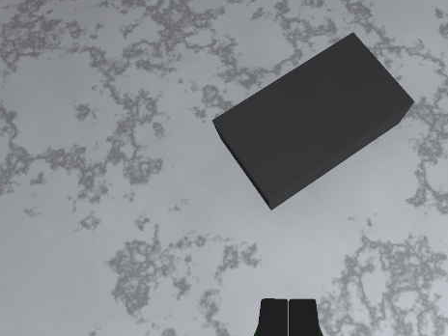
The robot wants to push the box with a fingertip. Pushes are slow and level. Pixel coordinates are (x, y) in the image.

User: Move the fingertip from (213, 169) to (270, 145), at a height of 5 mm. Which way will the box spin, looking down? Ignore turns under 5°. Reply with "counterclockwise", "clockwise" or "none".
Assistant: none

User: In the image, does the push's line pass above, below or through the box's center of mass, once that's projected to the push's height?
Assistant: Through it

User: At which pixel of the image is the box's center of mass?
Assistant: (311, 122)

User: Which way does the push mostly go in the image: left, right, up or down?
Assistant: right
